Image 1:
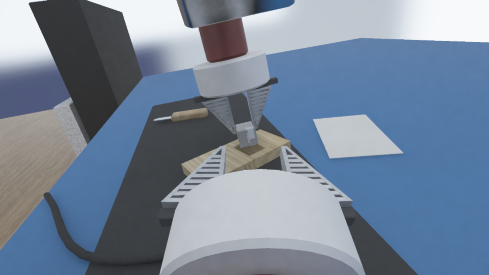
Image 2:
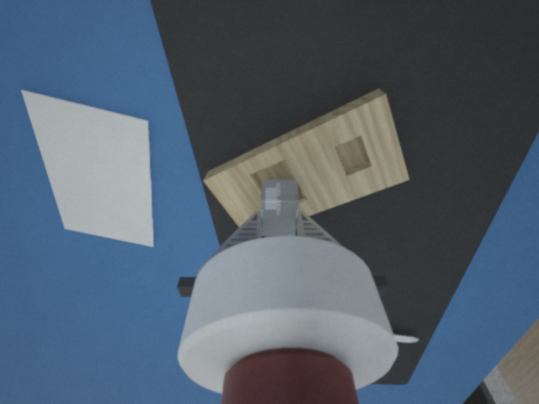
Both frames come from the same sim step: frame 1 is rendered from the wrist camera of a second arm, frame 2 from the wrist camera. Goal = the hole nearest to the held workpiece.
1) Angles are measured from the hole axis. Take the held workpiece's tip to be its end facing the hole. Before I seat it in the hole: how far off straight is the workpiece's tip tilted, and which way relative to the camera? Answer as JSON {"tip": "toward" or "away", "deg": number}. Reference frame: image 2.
{"tip": "toward", "deg": 6}
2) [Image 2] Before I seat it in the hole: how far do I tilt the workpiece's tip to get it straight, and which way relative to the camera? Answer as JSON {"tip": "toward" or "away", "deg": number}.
{"tip": "away", "deg": 6}
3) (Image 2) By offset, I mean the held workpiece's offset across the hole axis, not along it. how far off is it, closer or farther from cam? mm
farther, 4.2 mm
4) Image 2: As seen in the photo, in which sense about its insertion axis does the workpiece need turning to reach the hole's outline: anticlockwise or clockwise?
anticlockwise
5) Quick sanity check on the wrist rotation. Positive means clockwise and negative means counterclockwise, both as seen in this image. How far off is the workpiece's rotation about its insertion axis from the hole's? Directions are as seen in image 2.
29°
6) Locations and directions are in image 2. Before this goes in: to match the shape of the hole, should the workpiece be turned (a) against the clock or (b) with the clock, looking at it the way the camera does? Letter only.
a
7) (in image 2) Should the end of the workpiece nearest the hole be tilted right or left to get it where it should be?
right
